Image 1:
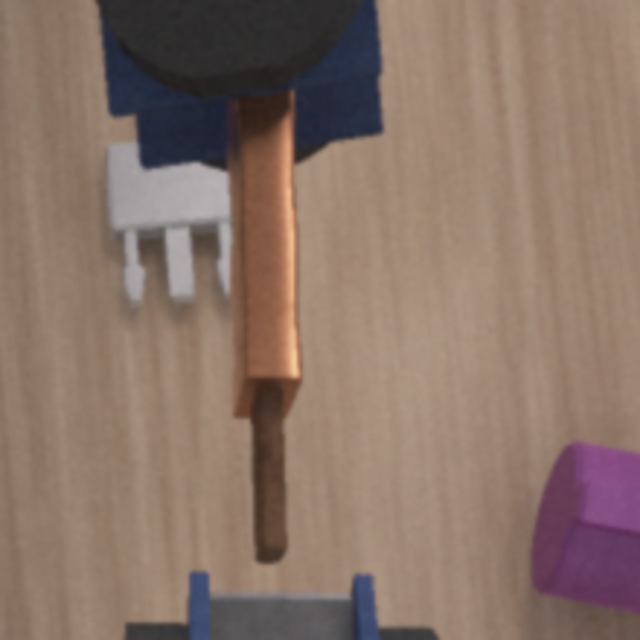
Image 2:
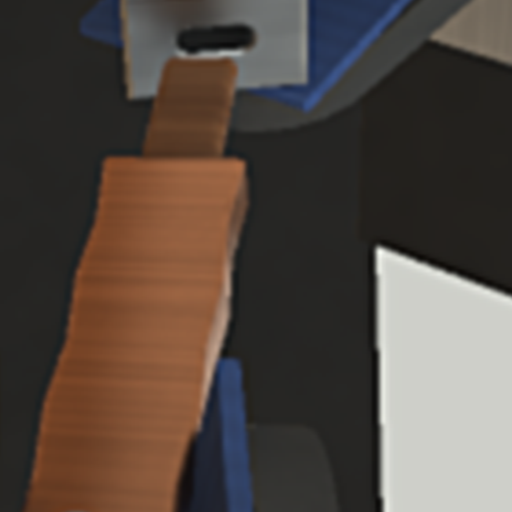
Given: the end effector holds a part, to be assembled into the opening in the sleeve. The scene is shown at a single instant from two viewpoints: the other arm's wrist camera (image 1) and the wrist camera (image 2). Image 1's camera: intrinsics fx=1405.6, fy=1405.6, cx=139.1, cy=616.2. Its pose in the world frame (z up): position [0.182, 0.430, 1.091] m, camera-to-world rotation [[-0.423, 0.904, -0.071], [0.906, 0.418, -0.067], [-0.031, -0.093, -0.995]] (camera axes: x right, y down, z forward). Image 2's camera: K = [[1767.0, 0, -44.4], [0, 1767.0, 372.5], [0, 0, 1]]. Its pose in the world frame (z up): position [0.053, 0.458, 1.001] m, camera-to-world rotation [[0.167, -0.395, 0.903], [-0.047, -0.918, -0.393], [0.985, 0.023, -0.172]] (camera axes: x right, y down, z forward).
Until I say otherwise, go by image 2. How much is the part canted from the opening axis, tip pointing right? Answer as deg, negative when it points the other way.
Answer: +11
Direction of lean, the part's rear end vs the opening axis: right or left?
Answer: left
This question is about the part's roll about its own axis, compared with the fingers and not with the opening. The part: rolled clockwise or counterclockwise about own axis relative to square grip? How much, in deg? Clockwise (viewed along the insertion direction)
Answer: 12 degrees counterclockwise
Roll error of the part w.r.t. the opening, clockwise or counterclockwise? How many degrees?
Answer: 2 degrees counterclockwise
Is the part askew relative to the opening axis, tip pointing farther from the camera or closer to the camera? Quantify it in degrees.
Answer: 1 degree closer
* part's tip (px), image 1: (270, 556)
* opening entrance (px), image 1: (272, 593)
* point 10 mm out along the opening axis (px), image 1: (275, 443)
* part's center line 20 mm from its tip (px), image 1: (263, 278)
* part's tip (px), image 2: (200, 66)
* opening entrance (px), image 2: (215, 41)
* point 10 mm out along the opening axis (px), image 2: (225, 138)
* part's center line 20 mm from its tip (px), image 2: (154, 286)
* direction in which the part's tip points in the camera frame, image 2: [0.22, -0.75, 0.63]
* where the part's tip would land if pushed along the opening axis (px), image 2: (198, 43)
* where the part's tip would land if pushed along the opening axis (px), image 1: (270, 593)
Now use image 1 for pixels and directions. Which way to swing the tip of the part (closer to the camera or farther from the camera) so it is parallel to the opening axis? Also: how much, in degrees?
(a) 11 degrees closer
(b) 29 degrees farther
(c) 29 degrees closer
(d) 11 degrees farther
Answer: d
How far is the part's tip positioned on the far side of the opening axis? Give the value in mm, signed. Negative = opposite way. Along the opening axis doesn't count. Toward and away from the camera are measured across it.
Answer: +1.1
